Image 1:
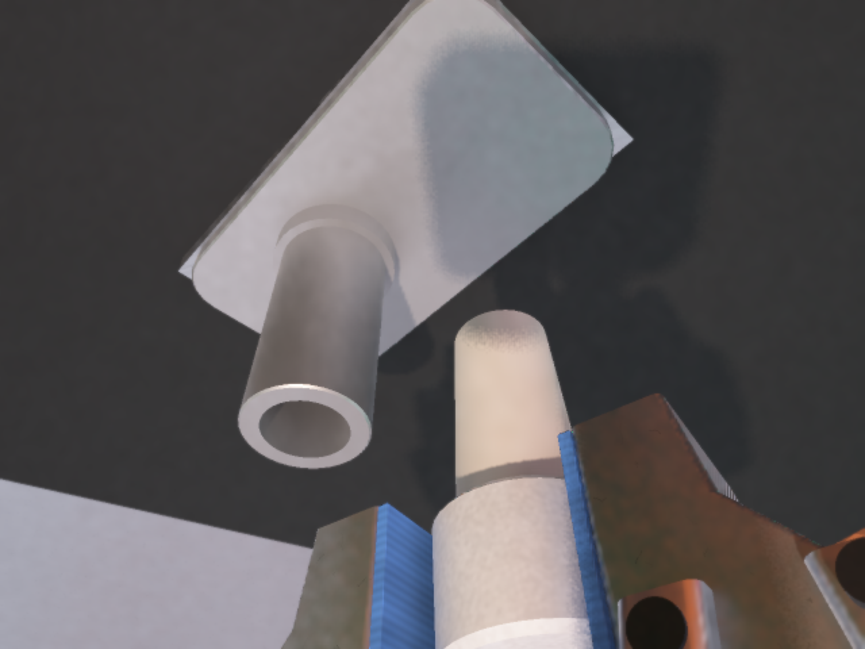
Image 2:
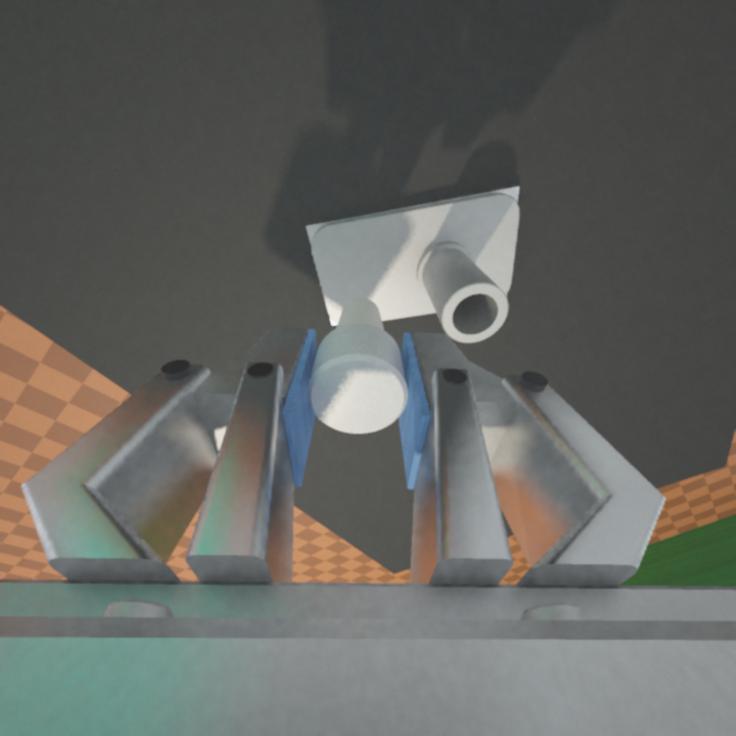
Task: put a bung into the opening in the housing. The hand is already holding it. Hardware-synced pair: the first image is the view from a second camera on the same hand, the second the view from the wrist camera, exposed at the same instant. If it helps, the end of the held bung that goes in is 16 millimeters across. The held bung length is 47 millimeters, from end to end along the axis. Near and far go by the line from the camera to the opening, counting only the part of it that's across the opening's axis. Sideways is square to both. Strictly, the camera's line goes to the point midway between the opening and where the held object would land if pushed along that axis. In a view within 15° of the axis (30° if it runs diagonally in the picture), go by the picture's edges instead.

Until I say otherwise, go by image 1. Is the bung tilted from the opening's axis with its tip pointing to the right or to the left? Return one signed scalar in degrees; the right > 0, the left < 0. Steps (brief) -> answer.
Tip at [500, 342]
30 mm back along its center line: [524, 524]
If it were straight, that would be at [517, 519]
The difference has a component of 8.4 px to the right
At about 8.29 px/mm, that's 8.4 / 8.29 = 1.0 mm
Its tail end leans asin(1.0 / 30) = 2° that way, so its tip points to the left
So: -2

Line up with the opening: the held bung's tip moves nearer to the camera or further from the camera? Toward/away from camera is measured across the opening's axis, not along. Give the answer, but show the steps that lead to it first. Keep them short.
Image 1: tip at [500, 342], opening at [305, 430]
Image 2: tip at [360, 316], opening at [474, 315]
Let g be the gap along the axis, d the offset away from image 1's camera, and s the offset to the right in image 1
s ≈ 31.1 mm
In image 1 it looks -17.2 mm out along the axis: 0.79 g + 0.6 d - 0.09 s = -17.2
In image 2 it looks -31.0 mm across the axis (right is positive): 0.99 d - 0.13 s = -31.0
Solving: g = 2.5 mm, d = -27.2 mm
So: further

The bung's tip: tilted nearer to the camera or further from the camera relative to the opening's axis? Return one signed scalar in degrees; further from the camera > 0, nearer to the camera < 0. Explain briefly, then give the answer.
If it were straight, the bung would be seen about 45° from end-on
It's seen about 47° from end-on
Its tail end leans 47 - 45 = 2° further from the camera, so its tip points nearer to the camera
So: -2

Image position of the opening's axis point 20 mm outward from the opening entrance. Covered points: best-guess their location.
[286, 531]

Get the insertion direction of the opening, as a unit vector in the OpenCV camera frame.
[0.01, -0.67, 0.74]

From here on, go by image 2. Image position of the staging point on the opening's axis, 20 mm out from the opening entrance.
[494, 343]

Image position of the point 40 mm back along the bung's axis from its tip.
[358, 382]

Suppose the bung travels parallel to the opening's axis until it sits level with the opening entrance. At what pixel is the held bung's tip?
[360, 313]

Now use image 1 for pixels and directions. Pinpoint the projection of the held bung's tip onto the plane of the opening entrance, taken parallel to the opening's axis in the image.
[499, 331]
